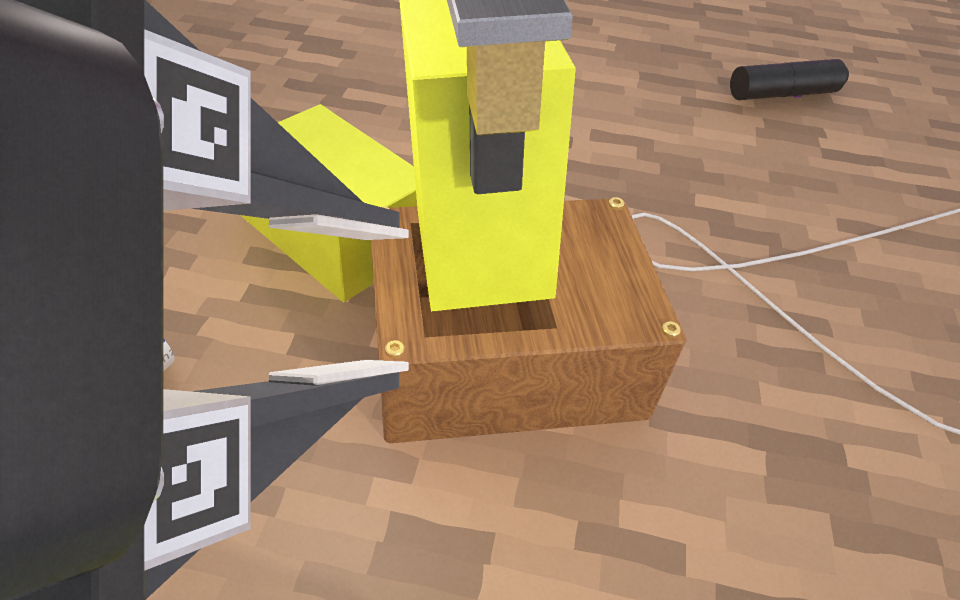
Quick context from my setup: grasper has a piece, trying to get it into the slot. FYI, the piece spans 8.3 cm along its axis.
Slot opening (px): (479, 272)
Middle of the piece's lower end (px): (481, 254)
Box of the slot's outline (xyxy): [410, 218, 557, 337]
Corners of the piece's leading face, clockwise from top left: (419, 216), (523, 206), (553, 298), (432, 311)
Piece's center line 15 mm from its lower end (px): (481, 221)
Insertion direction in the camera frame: [-0.07, 0.68, 0.73]
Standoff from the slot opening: 13 mm
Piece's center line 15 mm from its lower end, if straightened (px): (485, 223)
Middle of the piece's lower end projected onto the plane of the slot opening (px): (479, 279)
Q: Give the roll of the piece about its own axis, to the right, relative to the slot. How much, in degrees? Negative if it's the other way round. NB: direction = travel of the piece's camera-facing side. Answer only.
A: -0.5
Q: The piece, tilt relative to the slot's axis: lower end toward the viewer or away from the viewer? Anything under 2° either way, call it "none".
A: Toward
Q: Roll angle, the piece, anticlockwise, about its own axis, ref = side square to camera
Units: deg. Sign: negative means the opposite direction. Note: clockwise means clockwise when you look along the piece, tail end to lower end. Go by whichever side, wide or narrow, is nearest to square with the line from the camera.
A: 8.0
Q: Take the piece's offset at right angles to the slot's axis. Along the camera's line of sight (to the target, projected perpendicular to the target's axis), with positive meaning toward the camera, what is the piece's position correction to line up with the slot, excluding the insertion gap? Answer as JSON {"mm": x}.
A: {"mm": -4}
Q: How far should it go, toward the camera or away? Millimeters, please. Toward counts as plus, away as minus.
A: -4 mm
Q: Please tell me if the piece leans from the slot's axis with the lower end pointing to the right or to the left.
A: Right
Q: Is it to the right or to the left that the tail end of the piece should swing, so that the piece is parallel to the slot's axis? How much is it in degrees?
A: 5.0° right
